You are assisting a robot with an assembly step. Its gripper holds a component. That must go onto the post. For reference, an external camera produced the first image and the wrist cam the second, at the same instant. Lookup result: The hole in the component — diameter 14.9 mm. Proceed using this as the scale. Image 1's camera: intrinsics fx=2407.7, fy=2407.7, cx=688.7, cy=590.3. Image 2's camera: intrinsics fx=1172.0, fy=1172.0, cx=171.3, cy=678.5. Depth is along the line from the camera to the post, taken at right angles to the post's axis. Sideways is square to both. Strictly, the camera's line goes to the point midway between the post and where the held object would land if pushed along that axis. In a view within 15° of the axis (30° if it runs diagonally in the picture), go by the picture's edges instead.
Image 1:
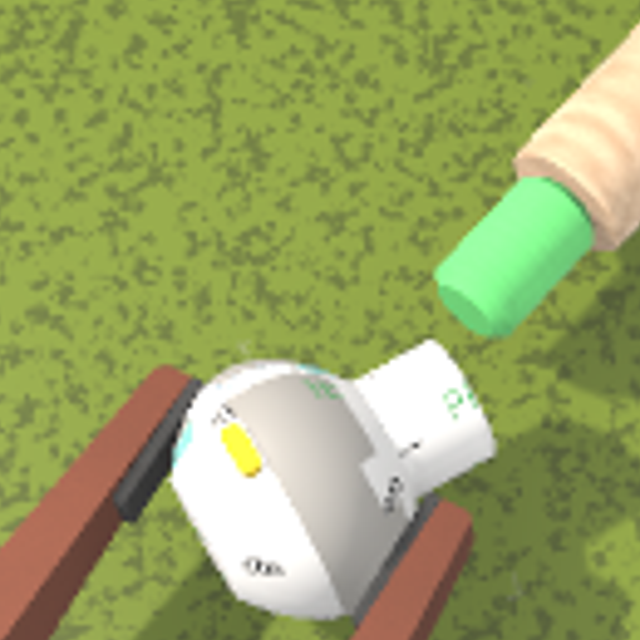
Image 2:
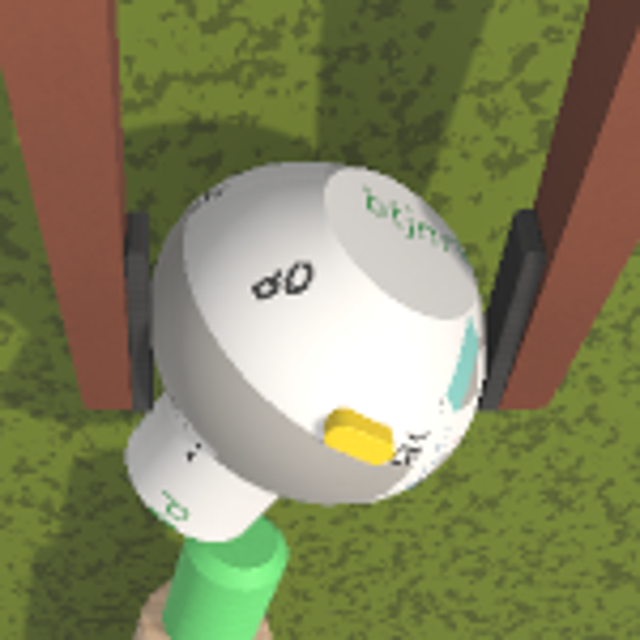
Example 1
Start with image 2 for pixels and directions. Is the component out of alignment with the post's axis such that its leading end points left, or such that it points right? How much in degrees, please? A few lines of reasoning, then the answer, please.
Leading end at (190, 479)
30 mm back along its center line: (332, 320)
If it were straight, that would be at (244, 295)
The difference has a component of 91.4 px right
At about 9.48 px/mm, that's 91.4 / 9.48 = 9.6 mm
Its back end leans asin(9.6 / 30) = 19° that way, so its leading end points left
Final answer: left, 19°
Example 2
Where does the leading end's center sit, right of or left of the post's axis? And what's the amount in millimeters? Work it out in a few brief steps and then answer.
Leading end at (190, 479), post at (240, 537)
Gap along the axis ≈ 11.0 mm
Pushed straight on, it lands at (175, 531)
Its miss has a component of 63.6 px left
Scale that way ≈ 7.43 px/mm
Offset = 63.6 / 7.43 = 8.6 mm
Final answer: left, 8.6 mm
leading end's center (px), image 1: (463, 397)
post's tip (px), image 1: (464, 310)
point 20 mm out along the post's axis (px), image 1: (374, 407)
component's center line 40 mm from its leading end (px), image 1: (215, 533)
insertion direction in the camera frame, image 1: [0.62, -0.73, 0.30]
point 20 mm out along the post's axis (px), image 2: (277, 438)
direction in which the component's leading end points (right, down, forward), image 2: [-0.49, 0.44, 0.75]
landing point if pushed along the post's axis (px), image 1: (512, 343)
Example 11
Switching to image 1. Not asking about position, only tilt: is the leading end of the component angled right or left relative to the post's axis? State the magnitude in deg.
right, 18°
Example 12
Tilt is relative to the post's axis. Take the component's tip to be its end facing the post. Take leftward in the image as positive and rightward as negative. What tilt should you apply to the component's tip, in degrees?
18°
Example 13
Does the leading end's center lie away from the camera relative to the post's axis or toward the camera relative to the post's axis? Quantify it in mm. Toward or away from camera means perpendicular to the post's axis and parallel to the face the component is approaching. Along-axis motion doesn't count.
toward, 3.6 mm
